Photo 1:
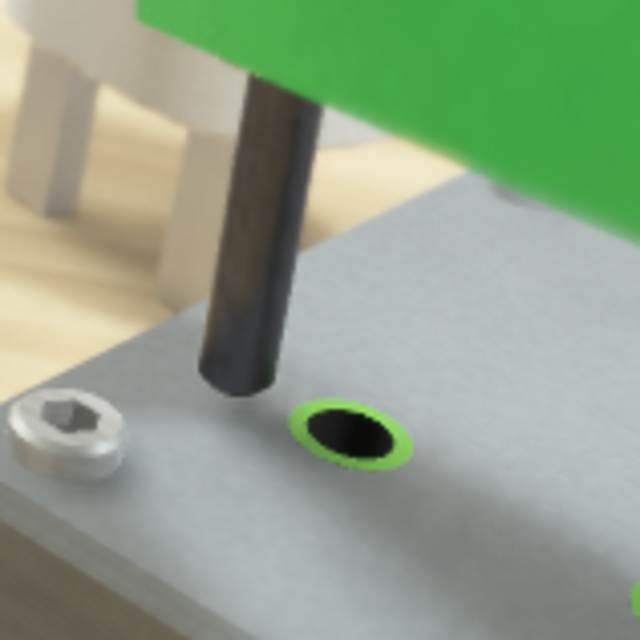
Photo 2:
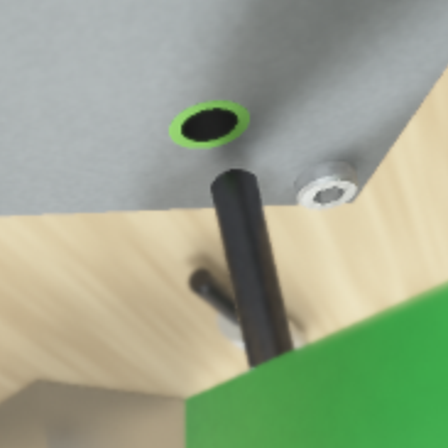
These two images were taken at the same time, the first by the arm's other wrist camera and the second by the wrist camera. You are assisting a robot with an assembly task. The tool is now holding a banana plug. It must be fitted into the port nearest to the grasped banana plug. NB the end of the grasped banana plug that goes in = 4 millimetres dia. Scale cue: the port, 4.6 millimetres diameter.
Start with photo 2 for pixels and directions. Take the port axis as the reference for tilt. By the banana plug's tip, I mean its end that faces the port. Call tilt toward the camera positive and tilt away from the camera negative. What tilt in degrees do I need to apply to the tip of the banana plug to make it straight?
-2°

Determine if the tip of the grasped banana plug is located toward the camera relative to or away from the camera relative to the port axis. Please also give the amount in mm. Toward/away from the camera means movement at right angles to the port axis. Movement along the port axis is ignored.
Away, 6 mm

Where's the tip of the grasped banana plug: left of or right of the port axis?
Right

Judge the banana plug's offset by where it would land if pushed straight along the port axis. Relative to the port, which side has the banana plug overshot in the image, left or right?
Right
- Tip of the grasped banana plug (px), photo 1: (234, 383)
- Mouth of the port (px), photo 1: (350, 434)
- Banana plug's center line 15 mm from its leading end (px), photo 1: (283, 110)
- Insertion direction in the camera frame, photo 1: [-0.19, 0.95, 0.26]
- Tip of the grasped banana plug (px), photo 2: (232, 177)
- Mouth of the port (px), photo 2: (209, 125)
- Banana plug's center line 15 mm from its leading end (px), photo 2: (268, 344)
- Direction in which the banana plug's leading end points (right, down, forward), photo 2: [-0.20, -0.96, 0.22]
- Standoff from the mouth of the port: 1 mm
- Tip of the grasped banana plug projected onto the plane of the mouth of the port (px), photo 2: (229, 162)
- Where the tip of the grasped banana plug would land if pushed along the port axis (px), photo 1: (229, 407)
